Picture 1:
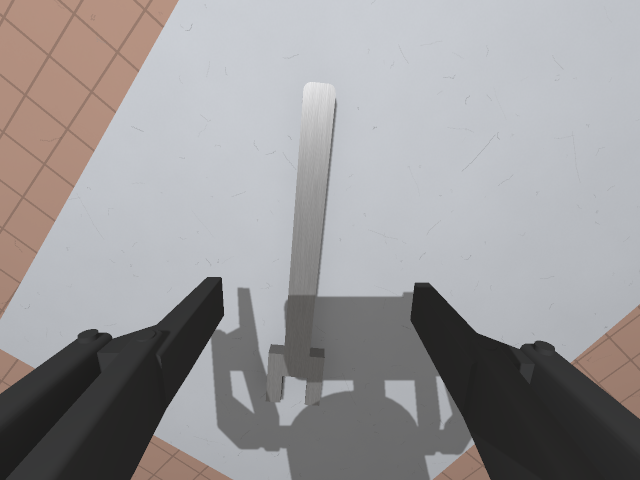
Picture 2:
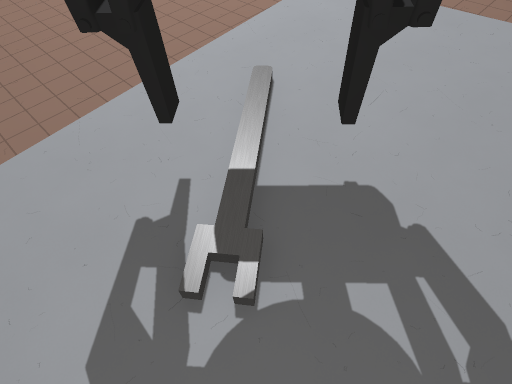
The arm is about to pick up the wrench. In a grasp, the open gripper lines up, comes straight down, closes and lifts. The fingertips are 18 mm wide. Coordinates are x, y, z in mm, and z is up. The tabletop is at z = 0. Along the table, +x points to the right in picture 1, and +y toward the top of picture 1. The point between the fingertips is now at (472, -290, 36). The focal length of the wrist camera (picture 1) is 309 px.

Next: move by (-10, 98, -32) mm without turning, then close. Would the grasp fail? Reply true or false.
true

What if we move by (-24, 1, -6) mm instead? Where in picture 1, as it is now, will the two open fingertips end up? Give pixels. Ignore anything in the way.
(172, 287) and (354, 292)
